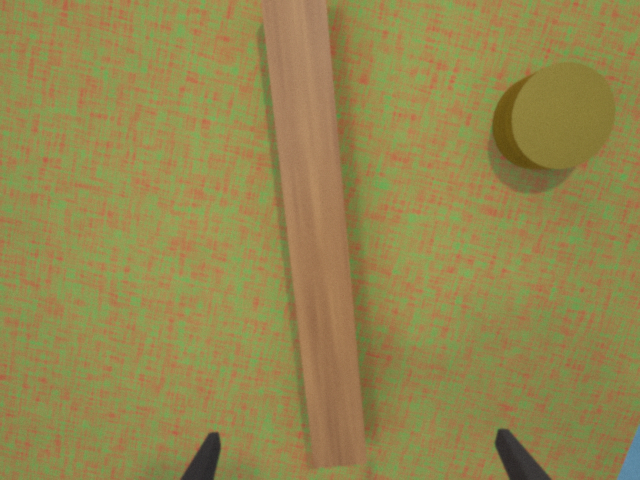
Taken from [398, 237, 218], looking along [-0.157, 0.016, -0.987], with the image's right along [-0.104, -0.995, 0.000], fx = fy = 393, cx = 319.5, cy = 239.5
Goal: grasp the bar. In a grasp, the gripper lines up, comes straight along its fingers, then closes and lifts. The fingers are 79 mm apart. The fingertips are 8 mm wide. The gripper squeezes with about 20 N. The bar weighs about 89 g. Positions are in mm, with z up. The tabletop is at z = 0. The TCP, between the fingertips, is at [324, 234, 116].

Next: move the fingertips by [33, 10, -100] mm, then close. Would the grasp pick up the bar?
Yes

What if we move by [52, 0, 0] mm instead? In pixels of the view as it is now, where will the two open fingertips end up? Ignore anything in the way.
[191, 262] and [489, 259]

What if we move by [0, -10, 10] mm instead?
[246, 461] and [550, 458]
